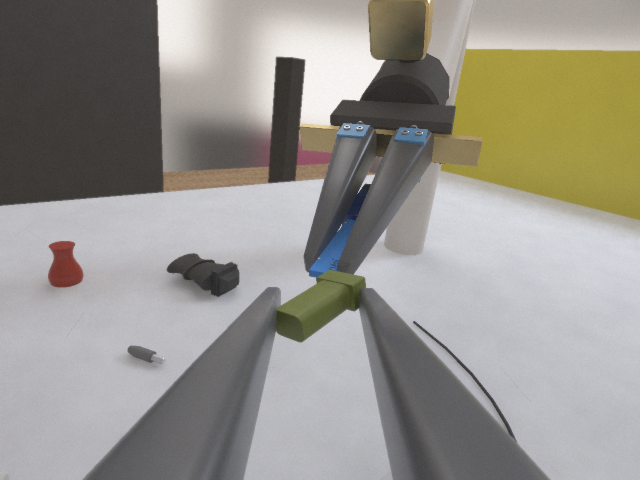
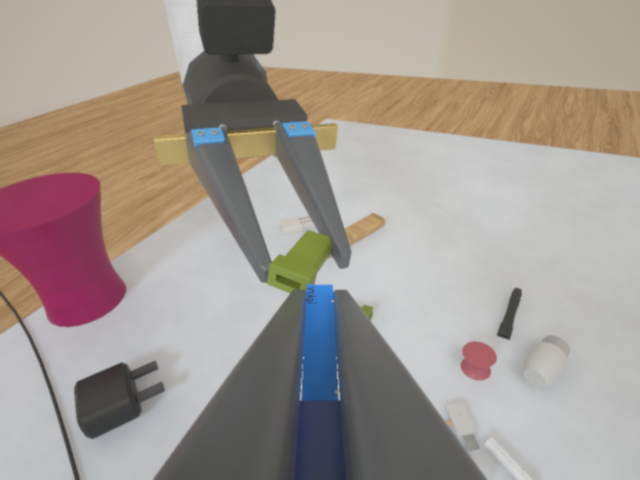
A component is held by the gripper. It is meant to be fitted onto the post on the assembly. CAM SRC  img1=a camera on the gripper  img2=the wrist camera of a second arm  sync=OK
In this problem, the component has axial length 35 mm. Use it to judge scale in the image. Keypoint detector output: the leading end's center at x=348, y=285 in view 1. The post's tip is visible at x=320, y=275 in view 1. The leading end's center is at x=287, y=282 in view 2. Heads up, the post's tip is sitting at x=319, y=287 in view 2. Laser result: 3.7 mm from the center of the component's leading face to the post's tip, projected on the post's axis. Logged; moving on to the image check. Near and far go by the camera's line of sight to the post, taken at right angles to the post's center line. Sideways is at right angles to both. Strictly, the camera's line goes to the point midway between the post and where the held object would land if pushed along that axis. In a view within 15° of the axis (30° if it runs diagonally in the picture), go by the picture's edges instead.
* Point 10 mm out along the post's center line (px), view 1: x=312, y=287
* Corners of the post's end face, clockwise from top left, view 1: x=309, y=269, x=332, y=274, x=332, y=280, x=309, y=276
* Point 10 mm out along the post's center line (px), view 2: x=319, y=274
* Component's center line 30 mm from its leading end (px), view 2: x=314, y=247
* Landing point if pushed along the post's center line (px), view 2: x=287, y=287
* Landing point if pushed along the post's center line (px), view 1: x=350, y=280
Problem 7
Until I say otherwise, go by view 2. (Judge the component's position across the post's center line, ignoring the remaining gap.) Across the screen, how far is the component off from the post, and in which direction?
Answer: 12.9 mm to the left
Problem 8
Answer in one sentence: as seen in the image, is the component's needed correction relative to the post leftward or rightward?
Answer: Its needed correction is rightward.
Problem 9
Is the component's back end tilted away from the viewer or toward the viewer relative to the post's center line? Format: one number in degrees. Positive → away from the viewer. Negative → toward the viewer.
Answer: -2.6
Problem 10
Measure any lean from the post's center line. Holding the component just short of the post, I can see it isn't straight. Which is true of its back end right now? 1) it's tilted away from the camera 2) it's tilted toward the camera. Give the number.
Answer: 2
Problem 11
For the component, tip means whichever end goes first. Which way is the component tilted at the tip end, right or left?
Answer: Left
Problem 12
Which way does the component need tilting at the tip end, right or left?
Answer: Right
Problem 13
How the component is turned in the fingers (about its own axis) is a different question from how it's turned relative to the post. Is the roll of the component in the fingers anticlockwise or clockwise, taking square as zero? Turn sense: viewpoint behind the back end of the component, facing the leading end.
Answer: Anticlockwise
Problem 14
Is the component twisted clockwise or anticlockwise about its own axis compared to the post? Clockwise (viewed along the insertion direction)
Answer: Anticlockwise
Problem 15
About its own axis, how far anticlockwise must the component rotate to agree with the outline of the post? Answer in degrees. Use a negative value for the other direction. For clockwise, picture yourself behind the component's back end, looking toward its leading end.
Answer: -11.4
